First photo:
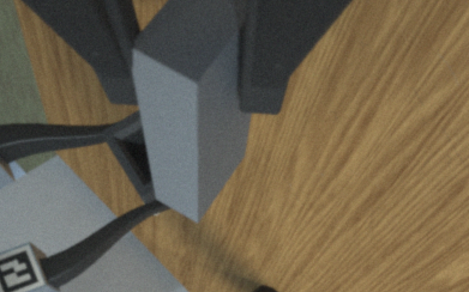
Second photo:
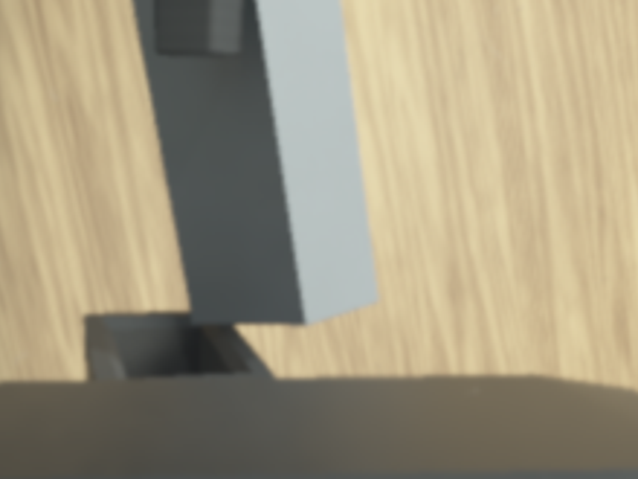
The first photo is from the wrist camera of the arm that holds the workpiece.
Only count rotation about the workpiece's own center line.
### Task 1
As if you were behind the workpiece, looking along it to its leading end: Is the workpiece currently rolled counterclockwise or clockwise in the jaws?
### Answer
Clockwise

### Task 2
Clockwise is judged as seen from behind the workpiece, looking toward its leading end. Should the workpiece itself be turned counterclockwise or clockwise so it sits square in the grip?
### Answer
Counterclockwise
